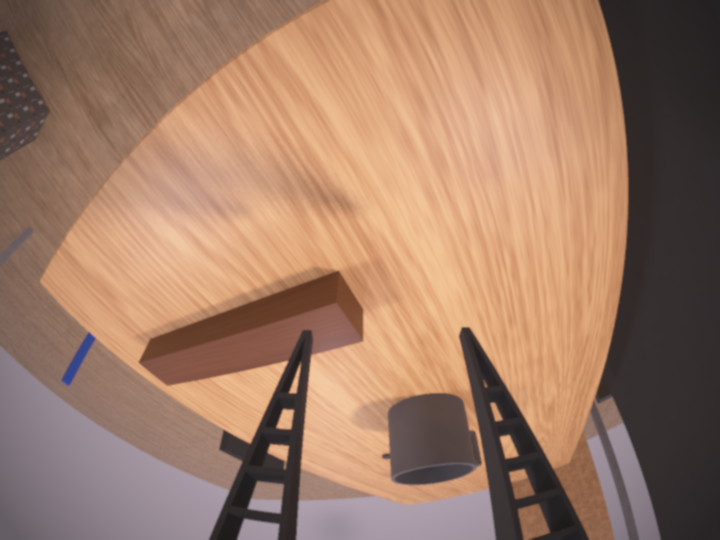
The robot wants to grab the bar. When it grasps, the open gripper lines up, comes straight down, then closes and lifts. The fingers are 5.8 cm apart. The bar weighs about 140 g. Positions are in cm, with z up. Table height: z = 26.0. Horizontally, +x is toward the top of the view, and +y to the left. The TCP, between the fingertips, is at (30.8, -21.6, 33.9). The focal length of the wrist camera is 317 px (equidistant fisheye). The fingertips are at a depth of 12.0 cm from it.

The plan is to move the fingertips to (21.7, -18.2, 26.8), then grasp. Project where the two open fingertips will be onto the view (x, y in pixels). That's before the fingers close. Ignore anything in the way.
(289, 338) and (366, 339)

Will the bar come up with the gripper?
No
